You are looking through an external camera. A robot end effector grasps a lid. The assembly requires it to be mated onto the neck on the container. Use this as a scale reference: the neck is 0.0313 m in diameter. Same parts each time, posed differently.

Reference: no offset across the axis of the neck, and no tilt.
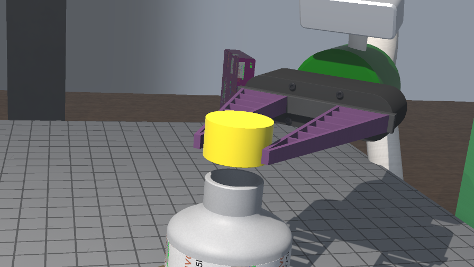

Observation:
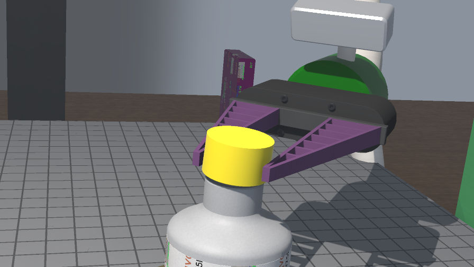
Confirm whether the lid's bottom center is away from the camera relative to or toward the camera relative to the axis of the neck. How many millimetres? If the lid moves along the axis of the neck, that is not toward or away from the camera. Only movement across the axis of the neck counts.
0.0 mm

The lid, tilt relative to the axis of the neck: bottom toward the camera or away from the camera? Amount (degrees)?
away, 2°

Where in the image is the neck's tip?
(234, 178)

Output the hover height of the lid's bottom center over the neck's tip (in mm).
2.6 mm

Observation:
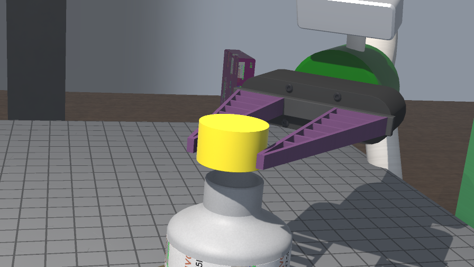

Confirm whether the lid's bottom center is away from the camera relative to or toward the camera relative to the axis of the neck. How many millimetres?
toward, 7.9 mm

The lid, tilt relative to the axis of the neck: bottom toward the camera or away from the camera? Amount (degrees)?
0°

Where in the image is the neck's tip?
(234, 178)

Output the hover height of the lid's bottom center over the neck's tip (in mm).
11.7 mm
